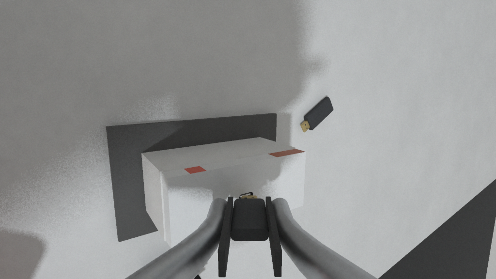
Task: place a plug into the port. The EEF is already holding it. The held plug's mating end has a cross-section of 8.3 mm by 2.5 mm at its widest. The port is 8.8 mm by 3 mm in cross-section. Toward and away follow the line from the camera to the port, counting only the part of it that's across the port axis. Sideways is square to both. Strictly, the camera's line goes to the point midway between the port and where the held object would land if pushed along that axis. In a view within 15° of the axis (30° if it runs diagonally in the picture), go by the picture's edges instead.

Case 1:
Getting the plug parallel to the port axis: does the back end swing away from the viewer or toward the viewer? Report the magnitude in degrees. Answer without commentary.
28° away

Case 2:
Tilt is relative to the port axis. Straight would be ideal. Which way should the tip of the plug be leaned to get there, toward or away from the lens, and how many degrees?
Toward the lens, 28°

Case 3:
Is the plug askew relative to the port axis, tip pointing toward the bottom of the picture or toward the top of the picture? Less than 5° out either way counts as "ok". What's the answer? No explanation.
Up

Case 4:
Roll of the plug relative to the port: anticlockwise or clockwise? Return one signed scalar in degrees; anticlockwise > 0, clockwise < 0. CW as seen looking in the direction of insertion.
0

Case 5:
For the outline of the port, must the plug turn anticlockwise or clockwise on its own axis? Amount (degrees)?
0°

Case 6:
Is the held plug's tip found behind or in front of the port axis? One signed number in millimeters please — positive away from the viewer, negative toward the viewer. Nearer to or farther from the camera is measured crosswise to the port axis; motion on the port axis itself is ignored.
-0.1

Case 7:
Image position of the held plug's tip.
[249, 197]

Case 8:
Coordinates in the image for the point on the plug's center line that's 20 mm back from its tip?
[249, 215]

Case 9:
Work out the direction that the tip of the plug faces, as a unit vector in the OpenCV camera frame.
[0.01, -0.16, 0.99]

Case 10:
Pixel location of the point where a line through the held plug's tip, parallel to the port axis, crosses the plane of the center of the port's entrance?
[246, 195]

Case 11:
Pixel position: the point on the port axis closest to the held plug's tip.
[249, 197]

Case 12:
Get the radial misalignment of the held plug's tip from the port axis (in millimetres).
0.2
